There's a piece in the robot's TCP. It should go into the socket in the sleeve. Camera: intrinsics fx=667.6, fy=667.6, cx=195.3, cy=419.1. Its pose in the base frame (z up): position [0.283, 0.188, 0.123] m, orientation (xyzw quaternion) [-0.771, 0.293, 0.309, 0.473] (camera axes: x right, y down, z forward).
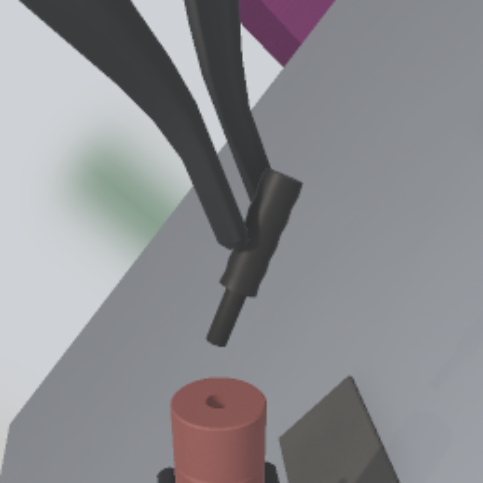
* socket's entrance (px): (218, 401)
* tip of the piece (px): (215, 342)
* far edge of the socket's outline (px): (218, 394)
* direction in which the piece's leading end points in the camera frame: [-0.35, 0.84, 0.41]
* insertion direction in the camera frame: [0.03, 0.82, 0.57]
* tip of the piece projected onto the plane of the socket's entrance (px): (216, 374)

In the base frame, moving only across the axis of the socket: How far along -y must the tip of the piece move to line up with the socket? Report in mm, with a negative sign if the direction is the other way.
10

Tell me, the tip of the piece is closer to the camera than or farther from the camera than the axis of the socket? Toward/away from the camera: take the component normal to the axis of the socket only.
farther

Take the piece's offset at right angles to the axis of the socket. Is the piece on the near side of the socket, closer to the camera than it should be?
No

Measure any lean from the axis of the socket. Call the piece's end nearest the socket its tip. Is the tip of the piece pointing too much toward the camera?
Yes

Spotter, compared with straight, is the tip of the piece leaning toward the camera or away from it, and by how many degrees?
Toward the camera, 9°

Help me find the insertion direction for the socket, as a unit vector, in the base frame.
[-0.70, 0.20, -0.68]

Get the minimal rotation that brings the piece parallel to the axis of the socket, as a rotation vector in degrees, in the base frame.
[-1, -23, -6]

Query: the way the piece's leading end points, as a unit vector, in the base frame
[-0.93, 0.12, -0.34]

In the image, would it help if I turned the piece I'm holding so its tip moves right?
Yes

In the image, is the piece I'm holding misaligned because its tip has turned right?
No
